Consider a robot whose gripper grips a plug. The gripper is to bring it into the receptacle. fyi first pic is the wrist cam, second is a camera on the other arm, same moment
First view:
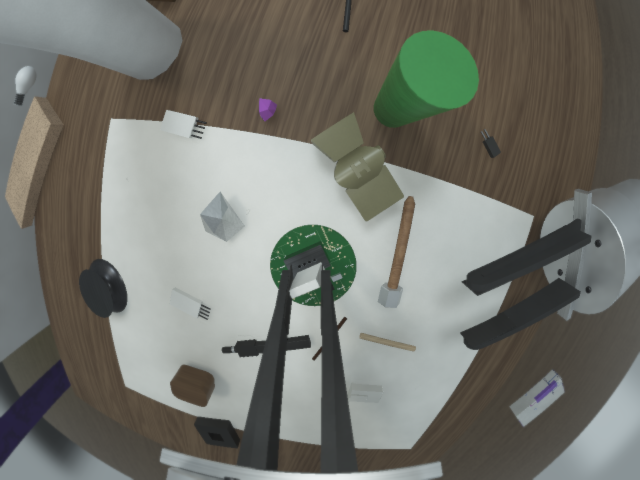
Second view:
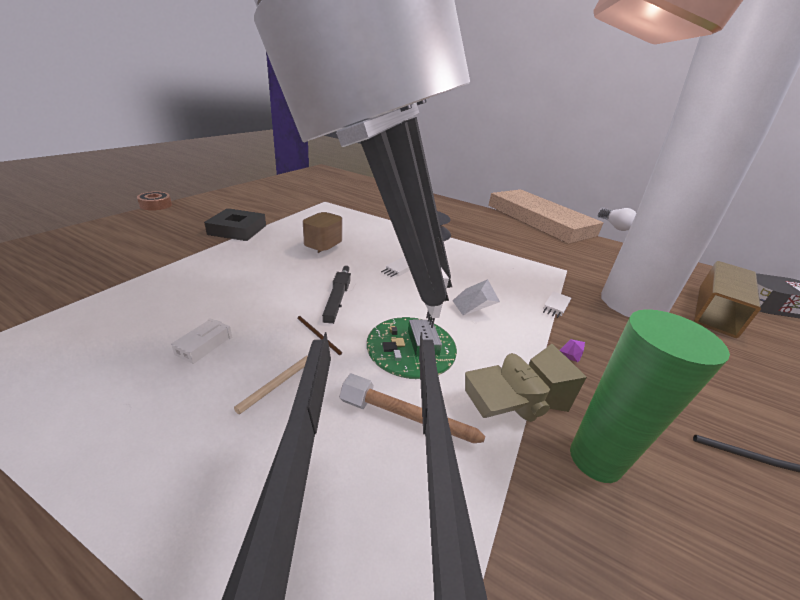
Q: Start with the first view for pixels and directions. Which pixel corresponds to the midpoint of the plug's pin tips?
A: (312, 266)
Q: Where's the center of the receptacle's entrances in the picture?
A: (307, 263)
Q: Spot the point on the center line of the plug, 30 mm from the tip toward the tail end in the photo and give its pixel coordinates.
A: (305, 285)
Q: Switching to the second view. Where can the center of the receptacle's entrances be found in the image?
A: (424, 331)
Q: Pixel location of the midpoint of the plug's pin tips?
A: (429, 322)
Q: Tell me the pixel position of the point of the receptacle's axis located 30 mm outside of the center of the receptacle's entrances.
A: (431, 292)
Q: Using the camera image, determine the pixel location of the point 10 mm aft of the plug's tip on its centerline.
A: (432, 308)
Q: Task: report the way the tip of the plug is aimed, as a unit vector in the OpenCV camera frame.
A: [-0.15, 0.86, 0.48]
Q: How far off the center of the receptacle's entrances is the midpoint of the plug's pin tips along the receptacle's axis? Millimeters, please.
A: 11 mm
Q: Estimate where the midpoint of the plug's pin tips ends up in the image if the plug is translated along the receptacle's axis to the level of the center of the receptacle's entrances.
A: (427, 336)
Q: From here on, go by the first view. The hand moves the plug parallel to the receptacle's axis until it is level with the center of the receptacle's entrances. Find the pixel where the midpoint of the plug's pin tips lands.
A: (313, 260)
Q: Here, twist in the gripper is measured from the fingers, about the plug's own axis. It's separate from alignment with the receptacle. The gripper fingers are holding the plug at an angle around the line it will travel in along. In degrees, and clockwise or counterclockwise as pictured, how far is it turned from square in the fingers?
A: 26 degrees, counterclockwise
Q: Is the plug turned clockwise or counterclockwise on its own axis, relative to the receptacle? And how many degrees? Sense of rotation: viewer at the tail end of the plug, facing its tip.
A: counterclockwise, 2°
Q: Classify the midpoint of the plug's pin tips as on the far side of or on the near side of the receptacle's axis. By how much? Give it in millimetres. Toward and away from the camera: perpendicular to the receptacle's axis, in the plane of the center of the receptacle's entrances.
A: near side, 3 mm
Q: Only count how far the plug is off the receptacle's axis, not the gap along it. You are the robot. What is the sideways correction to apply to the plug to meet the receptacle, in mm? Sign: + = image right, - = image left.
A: -4 mm
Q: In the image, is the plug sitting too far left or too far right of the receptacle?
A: Right
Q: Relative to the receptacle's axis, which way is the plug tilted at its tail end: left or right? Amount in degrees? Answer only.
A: left, 5°
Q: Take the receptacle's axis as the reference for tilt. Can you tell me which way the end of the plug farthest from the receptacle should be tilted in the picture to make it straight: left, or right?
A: Right
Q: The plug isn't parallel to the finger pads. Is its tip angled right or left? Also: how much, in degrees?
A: right, 5°
